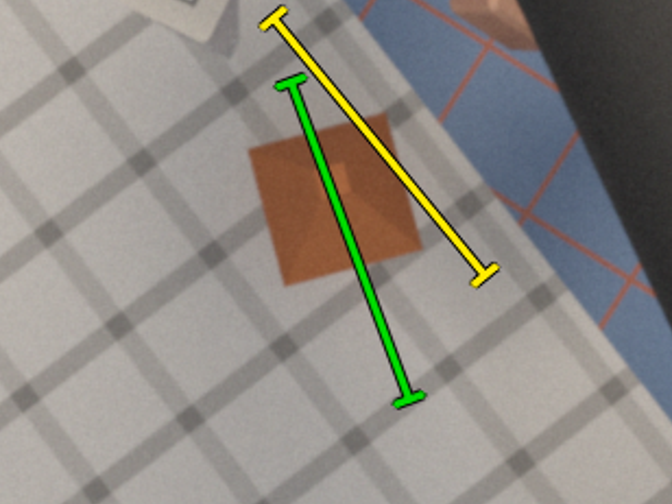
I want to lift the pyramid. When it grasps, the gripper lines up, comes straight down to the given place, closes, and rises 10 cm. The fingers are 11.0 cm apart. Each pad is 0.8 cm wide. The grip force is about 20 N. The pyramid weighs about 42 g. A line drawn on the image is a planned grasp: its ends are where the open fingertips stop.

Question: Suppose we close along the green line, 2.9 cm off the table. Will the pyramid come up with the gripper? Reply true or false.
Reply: true
